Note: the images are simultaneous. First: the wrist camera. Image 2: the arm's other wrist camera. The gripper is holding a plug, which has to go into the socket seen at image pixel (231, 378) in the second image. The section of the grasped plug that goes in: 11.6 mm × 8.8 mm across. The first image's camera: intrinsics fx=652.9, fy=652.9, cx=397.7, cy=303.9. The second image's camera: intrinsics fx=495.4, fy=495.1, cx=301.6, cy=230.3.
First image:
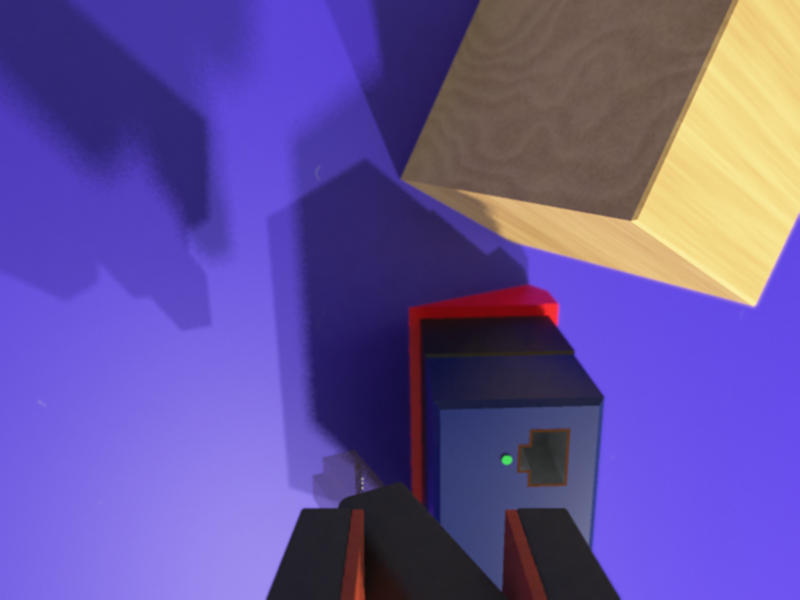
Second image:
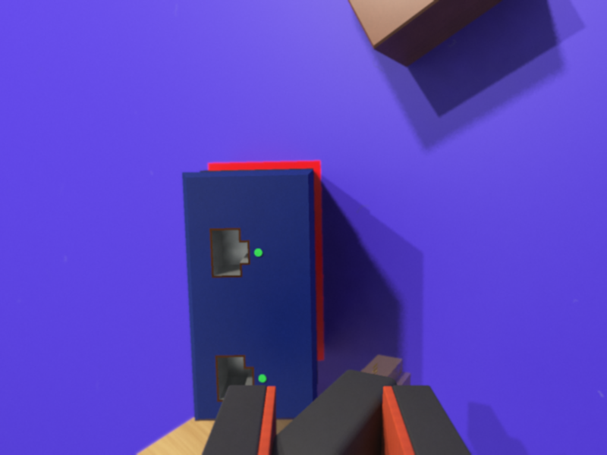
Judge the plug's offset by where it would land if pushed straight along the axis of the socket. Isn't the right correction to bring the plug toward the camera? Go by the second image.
No
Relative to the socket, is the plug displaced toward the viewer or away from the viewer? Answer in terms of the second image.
Toward the viewer
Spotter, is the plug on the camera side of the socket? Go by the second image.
Yes
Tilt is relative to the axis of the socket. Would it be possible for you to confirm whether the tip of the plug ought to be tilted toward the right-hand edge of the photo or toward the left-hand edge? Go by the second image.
It ought to be tilted toward the left-hand edge.
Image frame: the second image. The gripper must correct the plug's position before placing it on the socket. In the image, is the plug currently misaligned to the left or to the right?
To the right
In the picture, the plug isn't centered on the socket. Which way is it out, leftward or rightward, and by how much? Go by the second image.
Rightward, 42.0 mm
